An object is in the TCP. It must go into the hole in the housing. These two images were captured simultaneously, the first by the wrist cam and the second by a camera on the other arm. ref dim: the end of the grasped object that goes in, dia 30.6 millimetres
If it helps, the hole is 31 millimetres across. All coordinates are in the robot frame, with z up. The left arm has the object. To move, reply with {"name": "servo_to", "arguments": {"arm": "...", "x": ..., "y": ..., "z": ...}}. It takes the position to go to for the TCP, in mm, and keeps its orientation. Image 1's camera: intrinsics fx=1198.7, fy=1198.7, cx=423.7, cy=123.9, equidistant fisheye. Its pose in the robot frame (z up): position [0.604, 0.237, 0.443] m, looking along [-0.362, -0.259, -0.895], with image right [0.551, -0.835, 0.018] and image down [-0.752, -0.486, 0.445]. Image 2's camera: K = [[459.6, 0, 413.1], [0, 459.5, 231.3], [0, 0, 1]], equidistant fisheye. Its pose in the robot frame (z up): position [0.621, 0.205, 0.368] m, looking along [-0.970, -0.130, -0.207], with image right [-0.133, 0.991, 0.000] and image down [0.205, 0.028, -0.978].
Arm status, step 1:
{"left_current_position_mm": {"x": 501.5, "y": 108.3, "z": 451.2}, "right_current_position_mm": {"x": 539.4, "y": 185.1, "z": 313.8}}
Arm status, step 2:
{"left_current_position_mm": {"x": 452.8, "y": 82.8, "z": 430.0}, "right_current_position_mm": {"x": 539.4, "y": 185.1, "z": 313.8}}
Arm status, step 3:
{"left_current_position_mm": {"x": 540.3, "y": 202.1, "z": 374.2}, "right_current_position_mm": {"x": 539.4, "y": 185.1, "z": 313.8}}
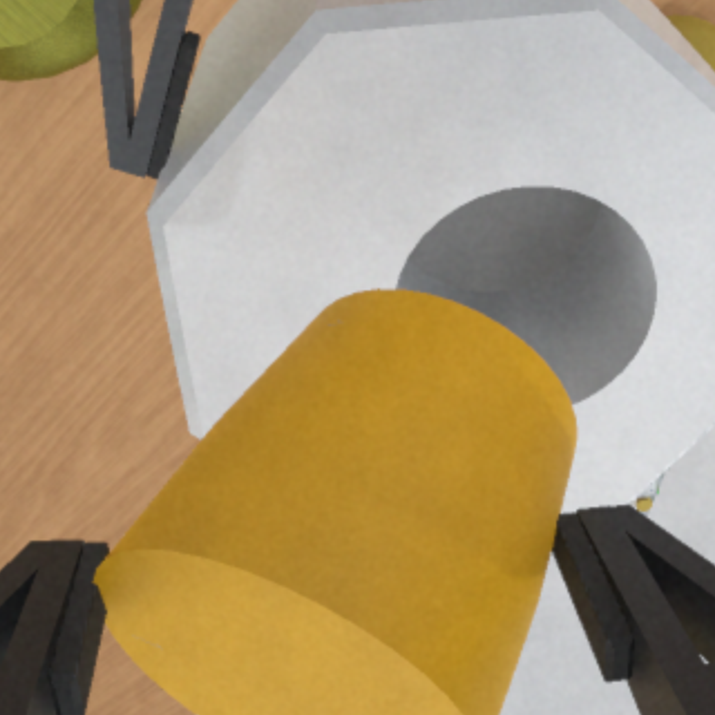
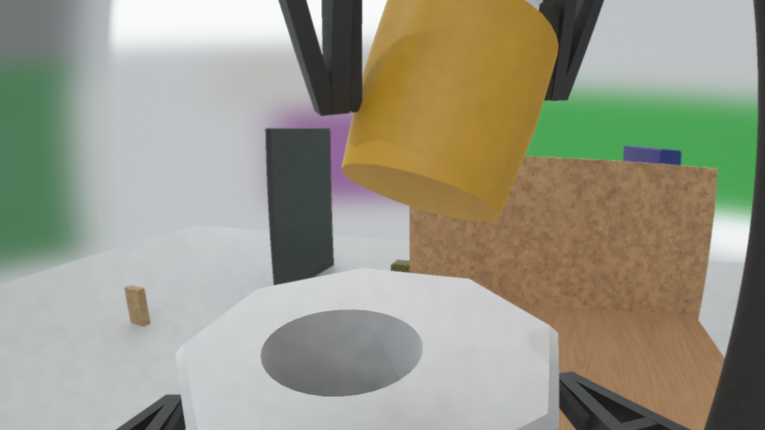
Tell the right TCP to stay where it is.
{"name": "servo_to", "arguments": {"arm": "right", "x": 539.4, "y": 185.1, "z": 313.8}}
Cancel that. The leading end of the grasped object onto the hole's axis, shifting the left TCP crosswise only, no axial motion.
{"name": "servo_to", "arguments": {"arm": "left", "x": 540.7, "y": 187.2, "z": 374.3}}
